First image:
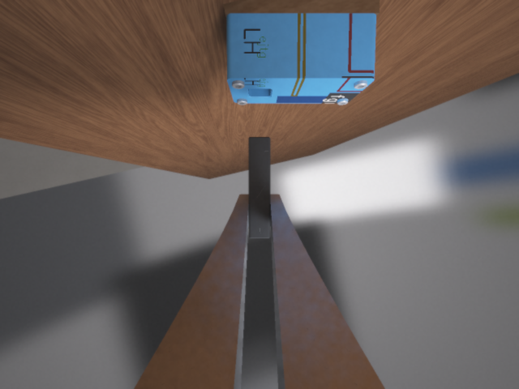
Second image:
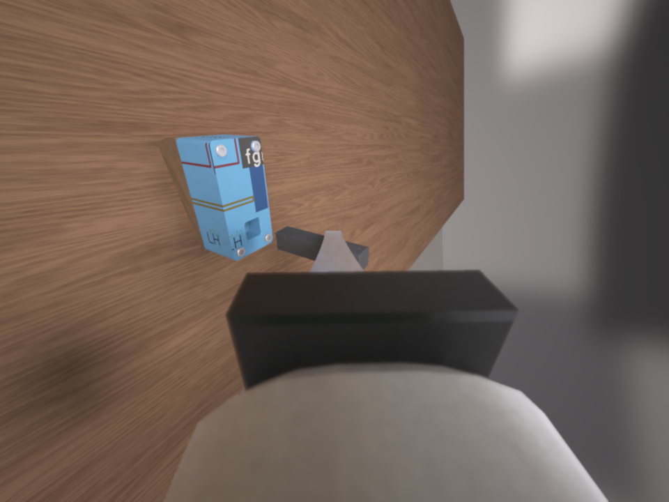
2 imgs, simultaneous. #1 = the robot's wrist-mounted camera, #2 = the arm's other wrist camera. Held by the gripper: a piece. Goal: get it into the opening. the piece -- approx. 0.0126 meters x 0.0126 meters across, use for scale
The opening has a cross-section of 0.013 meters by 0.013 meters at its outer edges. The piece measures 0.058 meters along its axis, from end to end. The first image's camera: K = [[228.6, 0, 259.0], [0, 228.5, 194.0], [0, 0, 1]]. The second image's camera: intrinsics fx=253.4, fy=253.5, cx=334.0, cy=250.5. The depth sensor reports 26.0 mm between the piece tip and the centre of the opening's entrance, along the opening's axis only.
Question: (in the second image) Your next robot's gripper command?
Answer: It's lined up and straight, so slide it straight in.
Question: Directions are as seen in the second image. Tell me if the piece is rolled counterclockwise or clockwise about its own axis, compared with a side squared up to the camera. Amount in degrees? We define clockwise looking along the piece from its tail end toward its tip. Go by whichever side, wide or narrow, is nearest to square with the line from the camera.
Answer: counterclockwise, 32.4°
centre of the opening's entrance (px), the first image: (259, 93)
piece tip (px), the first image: (259, 138)
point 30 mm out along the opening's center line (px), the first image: (259, 145)
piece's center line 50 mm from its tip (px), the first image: (259, 222)
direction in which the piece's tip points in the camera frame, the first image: [0.00, -1.00, -0.06]
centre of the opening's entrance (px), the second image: (253, 229)
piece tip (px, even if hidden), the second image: (282, 237)
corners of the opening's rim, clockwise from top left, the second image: (244, 223), (259, 217), (261, 234), (248, 240)
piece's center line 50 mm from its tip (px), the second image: (350, 257)
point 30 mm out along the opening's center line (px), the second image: (287, 238)
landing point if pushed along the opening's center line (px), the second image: (253, 229)
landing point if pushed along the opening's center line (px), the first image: (259, 93)
